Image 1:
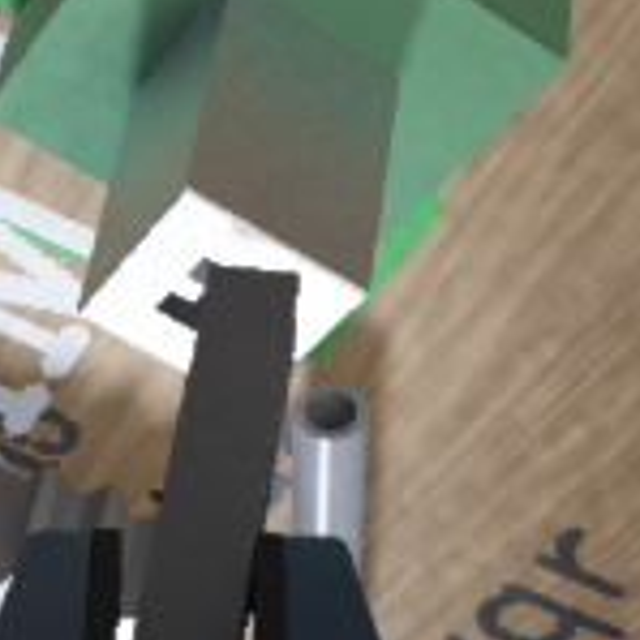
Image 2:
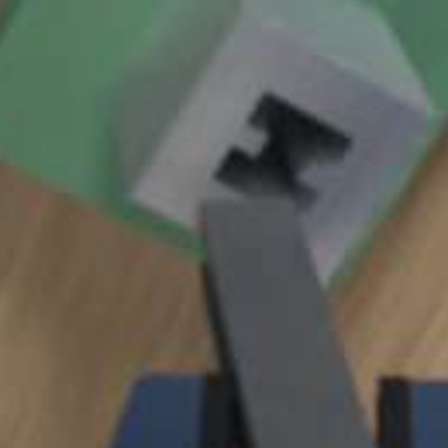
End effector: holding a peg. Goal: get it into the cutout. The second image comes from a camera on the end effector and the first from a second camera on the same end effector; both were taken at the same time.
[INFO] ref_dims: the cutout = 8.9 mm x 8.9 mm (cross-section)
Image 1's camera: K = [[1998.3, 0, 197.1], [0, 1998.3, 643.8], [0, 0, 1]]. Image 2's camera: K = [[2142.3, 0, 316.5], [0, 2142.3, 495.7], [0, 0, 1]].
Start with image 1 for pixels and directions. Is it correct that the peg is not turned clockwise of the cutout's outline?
Yes

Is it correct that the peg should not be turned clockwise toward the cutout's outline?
No

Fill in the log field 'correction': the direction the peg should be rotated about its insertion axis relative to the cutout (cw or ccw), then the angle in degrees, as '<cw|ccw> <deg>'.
cw 32

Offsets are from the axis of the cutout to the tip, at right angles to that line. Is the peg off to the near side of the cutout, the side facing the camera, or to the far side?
near

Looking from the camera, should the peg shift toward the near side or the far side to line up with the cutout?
Far side

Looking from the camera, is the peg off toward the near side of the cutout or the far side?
Near side

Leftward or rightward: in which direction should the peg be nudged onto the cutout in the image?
Leftward

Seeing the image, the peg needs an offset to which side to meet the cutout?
The left
